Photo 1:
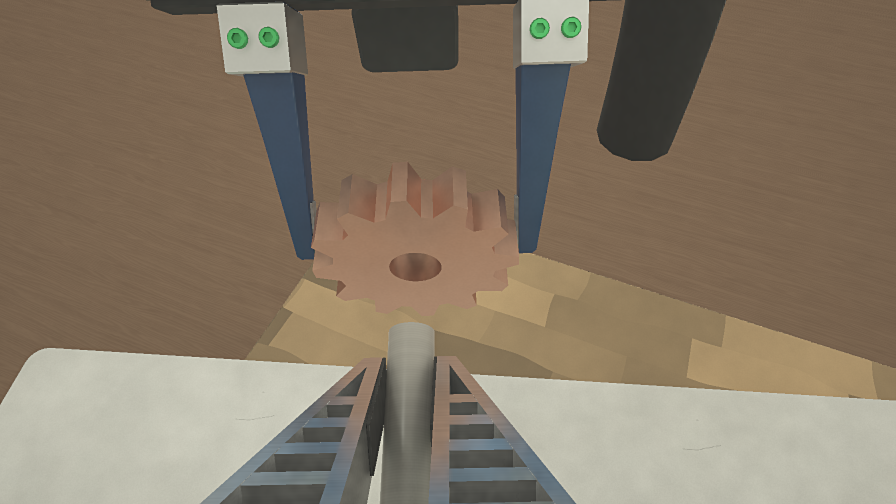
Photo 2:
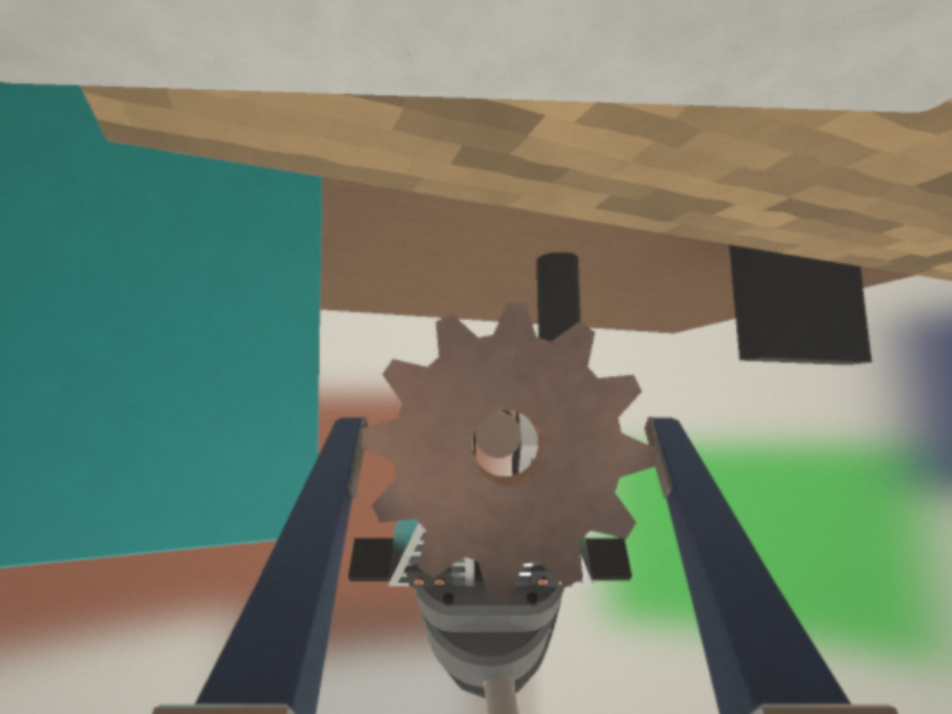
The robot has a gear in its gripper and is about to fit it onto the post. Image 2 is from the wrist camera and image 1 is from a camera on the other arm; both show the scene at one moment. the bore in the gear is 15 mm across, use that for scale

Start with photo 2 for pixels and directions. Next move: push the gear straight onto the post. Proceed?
Yes. It's lined up and straight, so slide it straight on.
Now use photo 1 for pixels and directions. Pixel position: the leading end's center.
(415, 267)
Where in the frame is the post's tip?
(411, 332)
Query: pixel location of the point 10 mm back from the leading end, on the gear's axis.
(415, 239)
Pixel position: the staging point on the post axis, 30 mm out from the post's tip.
(414, 240)
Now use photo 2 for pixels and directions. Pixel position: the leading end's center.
(504, 442)
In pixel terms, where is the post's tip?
(498, 435)
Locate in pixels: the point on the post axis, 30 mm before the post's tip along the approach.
(504, 444)
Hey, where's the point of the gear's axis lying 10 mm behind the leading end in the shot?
(507, 446)
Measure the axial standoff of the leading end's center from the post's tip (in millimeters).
20.2
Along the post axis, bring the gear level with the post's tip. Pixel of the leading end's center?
(500, 436)
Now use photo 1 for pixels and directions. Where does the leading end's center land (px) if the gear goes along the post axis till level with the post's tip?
(413, 331)
